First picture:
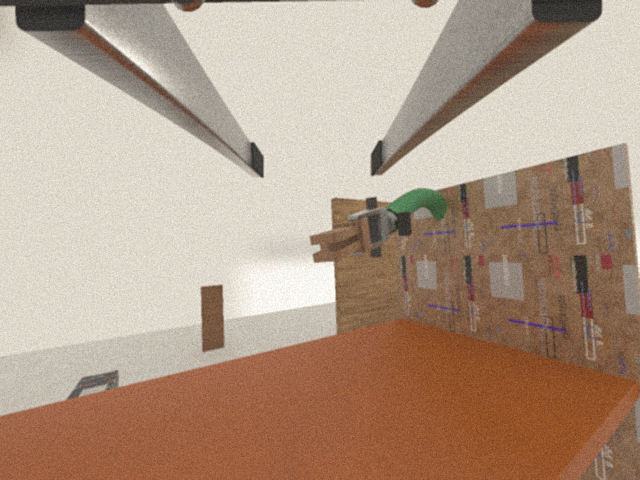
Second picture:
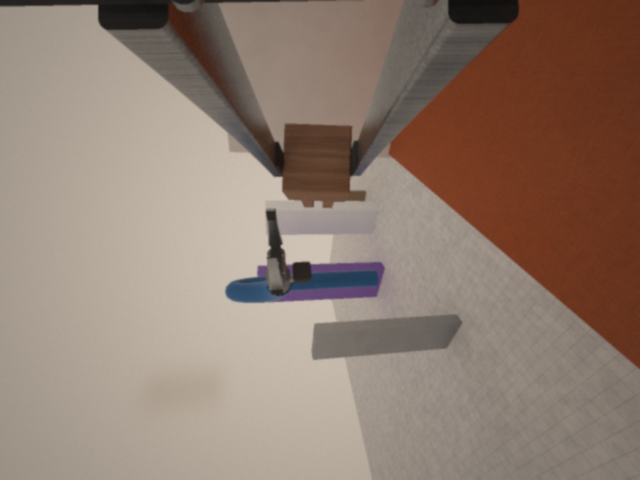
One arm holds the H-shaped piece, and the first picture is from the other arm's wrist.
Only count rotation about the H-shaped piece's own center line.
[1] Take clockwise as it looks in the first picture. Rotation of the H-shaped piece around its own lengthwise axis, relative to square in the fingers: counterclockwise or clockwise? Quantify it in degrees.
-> counterclockwise, 3°
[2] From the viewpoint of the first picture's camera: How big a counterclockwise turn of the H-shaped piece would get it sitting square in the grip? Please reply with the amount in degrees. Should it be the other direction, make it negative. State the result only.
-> -3
